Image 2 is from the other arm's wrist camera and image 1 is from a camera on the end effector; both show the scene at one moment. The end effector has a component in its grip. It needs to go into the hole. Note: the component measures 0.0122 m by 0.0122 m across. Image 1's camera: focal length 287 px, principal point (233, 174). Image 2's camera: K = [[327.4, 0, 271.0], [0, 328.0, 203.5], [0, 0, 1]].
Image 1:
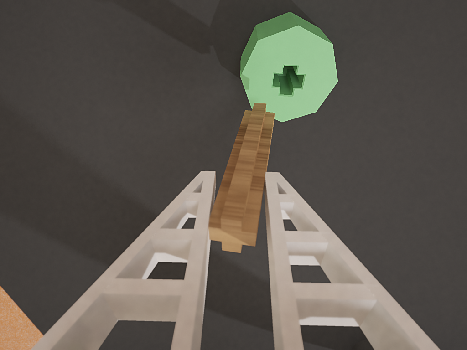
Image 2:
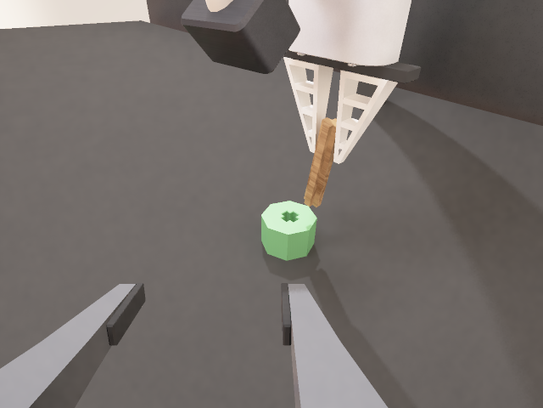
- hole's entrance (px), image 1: (288, 81)
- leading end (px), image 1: (259, 116)
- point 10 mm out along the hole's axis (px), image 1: (291, 90)
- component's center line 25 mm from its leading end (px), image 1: (251, 149)
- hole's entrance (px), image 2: (290, 216)
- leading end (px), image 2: (312, 201)
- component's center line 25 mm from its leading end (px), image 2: (319, 174)
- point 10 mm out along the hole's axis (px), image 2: (290, 205)
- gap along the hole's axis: 15.8 mm
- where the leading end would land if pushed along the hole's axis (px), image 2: (310, 218)
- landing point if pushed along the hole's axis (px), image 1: (258, 100)
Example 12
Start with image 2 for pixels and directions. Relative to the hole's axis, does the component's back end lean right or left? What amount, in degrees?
6° right
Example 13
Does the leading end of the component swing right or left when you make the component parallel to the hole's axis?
right
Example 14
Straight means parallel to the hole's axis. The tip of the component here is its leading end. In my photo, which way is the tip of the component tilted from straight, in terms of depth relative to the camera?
Away from the camera
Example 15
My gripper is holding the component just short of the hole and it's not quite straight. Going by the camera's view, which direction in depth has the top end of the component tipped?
Toward the camera
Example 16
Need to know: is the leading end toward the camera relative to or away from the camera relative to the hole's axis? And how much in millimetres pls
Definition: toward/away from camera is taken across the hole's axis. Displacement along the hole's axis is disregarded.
1.2 mm toward
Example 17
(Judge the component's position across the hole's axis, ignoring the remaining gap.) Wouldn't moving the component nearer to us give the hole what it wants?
No
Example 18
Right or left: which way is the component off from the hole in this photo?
It's off to the right.
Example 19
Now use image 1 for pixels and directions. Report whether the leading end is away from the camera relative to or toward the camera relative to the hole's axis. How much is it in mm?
5.5 mm away
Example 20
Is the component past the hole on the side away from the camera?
Yes
